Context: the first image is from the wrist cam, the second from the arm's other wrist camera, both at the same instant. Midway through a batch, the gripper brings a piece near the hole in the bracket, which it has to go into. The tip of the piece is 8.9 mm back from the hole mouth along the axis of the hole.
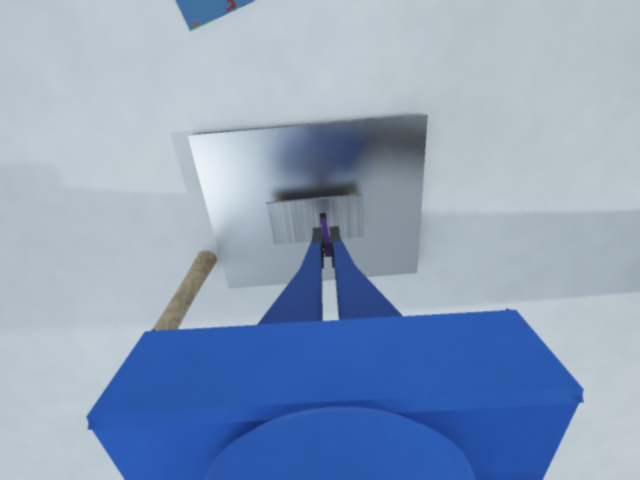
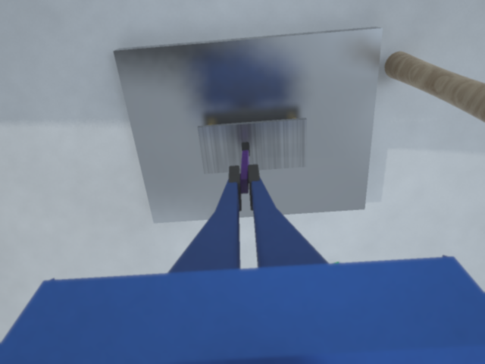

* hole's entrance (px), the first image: (323,219)
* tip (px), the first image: (323,223)
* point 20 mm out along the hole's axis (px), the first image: (324,232)
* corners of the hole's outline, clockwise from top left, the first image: (318,213), (326,212), (327,225), (320,226)
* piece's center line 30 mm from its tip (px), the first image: (327,246)
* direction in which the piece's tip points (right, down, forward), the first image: [-0.06, -0.46, 0.89]
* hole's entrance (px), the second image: (245,149)
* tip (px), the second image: (245,156)
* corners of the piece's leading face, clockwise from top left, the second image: (241,150), (248,150), (249,163), (242,163)
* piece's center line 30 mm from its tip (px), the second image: (244,182)
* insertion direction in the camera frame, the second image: [0.00, -0.46, 0.89]
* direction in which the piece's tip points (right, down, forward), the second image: [0.03, -0.47, 0.88]
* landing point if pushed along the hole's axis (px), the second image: (245,150)
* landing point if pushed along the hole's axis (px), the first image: (323,218)
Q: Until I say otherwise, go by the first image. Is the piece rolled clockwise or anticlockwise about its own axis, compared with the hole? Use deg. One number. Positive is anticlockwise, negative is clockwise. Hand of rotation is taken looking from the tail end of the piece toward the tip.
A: -1.0
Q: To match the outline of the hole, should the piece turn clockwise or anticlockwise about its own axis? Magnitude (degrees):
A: anticlockwise, 1.0 degrees
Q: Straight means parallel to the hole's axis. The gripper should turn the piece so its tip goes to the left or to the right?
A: So the tip goes to the right.
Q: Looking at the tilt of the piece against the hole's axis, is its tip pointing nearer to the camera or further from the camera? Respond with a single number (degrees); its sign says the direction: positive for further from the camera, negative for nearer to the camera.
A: 0.1
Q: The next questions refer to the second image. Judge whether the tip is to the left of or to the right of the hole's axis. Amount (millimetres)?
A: left, 0.1 mm
